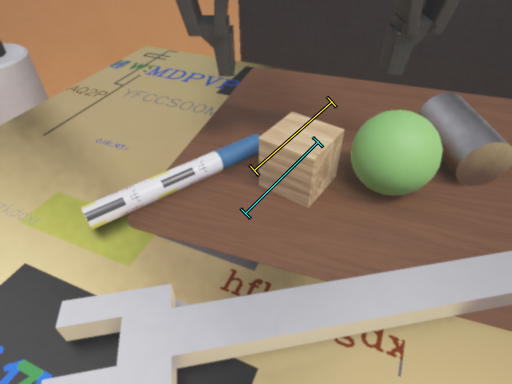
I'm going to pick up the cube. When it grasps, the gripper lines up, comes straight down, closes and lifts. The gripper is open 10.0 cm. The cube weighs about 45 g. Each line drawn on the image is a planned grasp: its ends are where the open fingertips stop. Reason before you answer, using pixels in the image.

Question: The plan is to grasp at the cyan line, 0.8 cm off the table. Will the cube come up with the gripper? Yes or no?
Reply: Open fingertips: (245, 213) and (318, 142)
Way in: clear.
The fingers overlap it by 3.4 cm from their tips.
Width at the pads: 4.2 cm
Once gripped, the pads press on it head-on.
Weight: about 45 g
Center of mass: (299, 158), 0.7 cm horizontally from the middle of where it's gripped
The pads can hold that.
Answer: Yes
